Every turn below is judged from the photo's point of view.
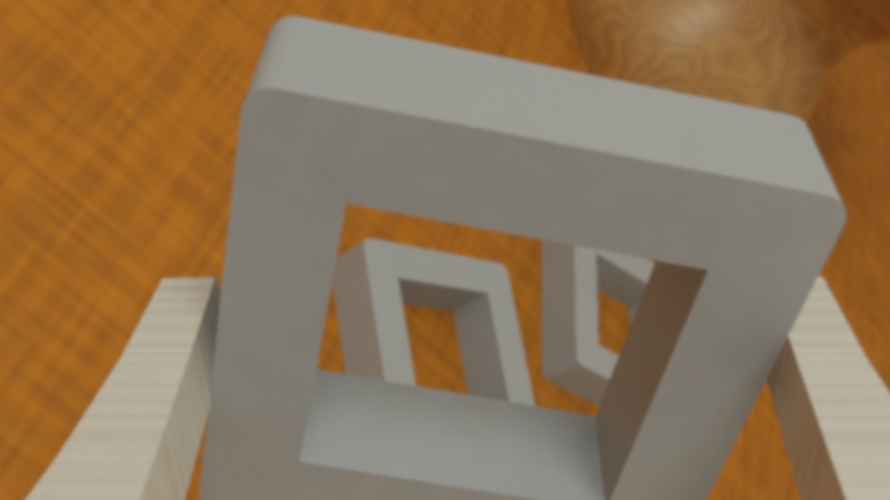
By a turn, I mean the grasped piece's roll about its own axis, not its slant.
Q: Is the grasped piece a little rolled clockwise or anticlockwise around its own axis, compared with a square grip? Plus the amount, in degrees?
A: 12.9° clockwise
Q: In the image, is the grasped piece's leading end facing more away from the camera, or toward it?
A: Away
